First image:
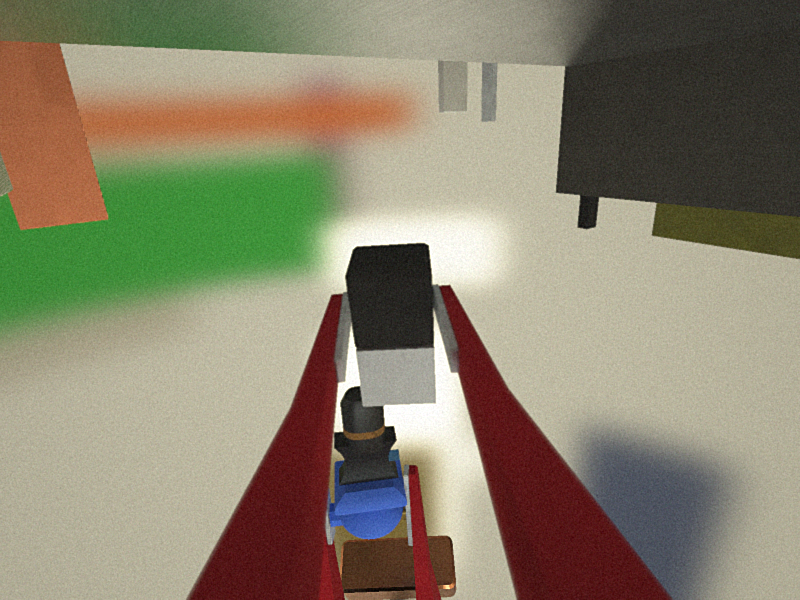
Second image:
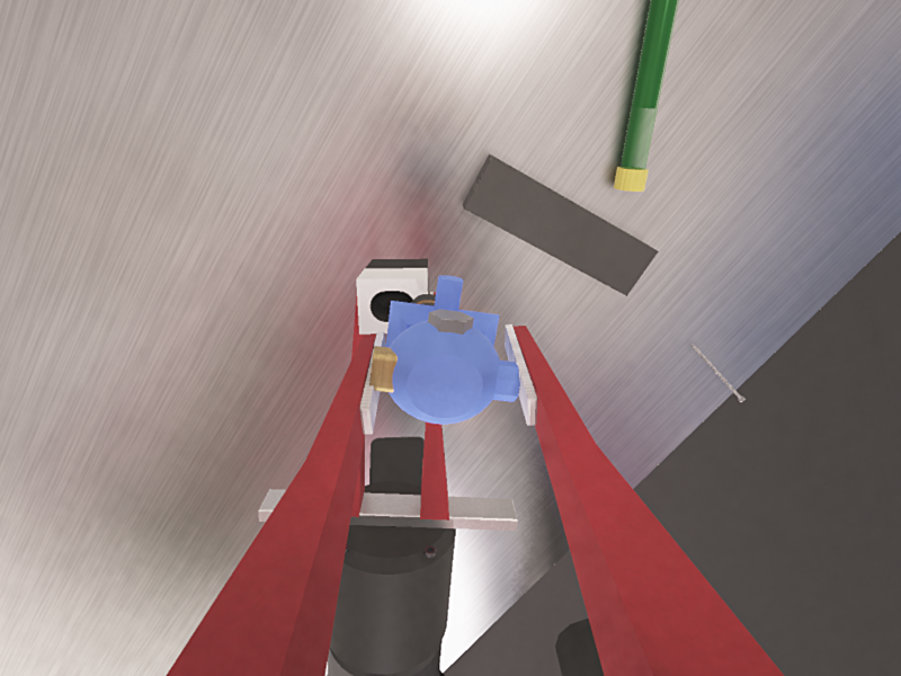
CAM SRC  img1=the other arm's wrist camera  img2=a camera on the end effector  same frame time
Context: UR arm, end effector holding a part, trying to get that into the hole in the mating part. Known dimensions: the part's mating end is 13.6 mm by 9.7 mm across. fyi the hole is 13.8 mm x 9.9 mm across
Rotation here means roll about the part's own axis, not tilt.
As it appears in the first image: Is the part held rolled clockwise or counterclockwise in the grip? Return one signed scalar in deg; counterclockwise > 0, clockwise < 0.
11
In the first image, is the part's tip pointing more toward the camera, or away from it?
toward
